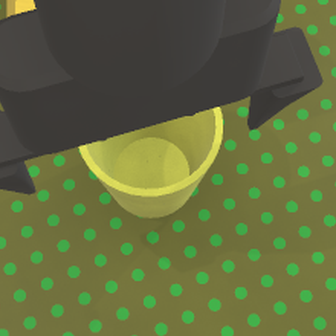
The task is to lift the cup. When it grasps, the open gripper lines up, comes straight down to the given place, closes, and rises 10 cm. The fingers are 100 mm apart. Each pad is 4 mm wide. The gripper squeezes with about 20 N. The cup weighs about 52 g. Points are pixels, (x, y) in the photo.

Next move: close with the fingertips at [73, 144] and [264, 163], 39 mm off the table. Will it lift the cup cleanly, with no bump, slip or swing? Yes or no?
Yes
